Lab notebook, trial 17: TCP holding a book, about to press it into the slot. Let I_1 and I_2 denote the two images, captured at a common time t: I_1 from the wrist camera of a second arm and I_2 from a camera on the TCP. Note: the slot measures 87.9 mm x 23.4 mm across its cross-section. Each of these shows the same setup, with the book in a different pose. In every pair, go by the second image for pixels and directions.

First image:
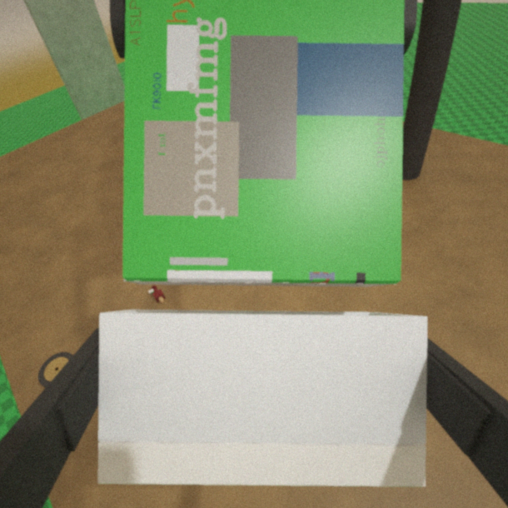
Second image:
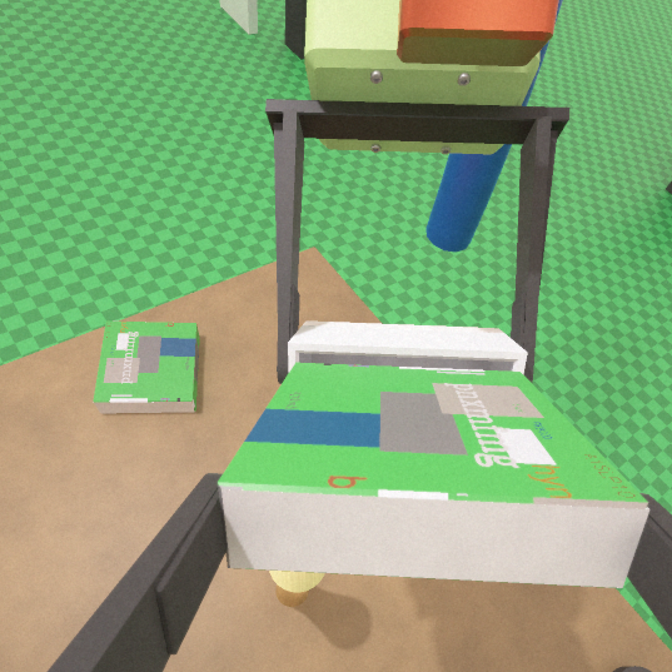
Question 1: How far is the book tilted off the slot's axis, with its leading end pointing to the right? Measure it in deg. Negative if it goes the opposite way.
0
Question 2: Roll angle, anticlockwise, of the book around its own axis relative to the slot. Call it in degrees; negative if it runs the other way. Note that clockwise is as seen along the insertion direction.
0
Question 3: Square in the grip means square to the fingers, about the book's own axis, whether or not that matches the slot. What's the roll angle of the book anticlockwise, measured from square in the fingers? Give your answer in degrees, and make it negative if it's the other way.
0
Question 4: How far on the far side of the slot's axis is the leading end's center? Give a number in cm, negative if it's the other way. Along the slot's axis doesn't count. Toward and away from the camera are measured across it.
0.00
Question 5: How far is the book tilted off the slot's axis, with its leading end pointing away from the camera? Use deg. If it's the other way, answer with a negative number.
0
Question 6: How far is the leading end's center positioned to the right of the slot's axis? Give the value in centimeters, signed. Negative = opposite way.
0.00
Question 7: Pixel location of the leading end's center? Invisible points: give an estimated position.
(405, 393)
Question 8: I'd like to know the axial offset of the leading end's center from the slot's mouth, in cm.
0.98

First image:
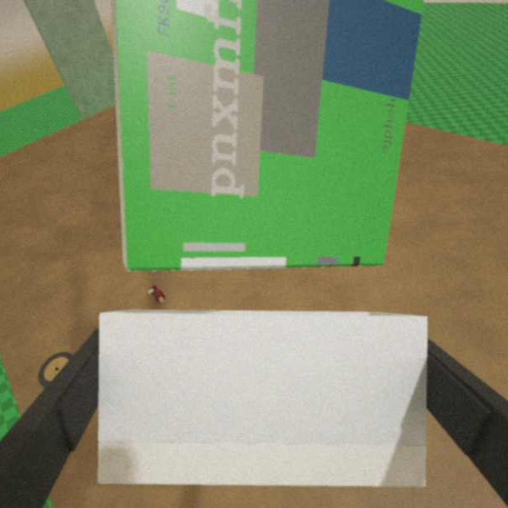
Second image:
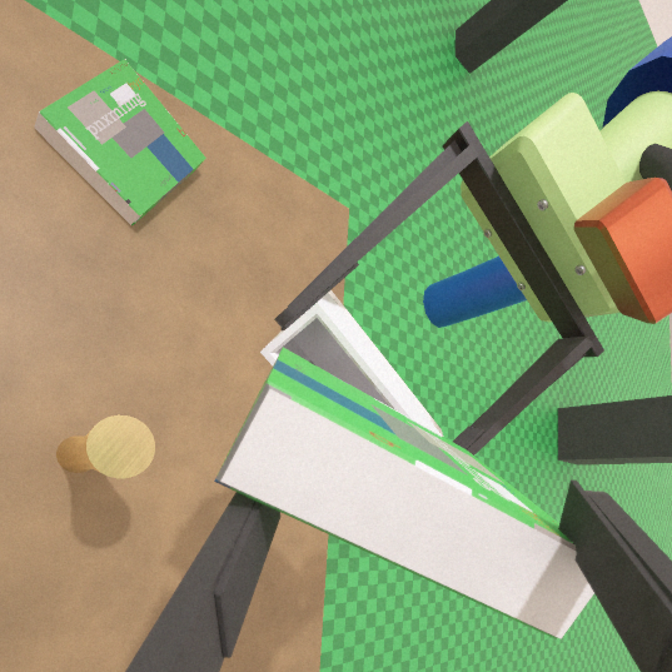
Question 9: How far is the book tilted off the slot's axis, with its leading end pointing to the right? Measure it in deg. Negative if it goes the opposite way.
-9
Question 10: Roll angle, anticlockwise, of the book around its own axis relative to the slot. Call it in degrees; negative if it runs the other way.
21
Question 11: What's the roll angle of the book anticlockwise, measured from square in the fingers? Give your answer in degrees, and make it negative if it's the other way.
-28
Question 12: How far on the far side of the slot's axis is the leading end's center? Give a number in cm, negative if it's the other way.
-0.23
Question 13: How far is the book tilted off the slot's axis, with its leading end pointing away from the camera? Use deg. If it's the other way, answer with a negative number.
10
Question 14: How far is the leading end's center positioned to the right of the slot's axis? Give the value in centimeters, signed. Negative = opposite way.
0.21
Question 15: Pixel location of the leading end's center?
(366, 424)
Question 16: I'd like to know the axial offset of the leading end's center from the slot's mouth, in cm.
1.64
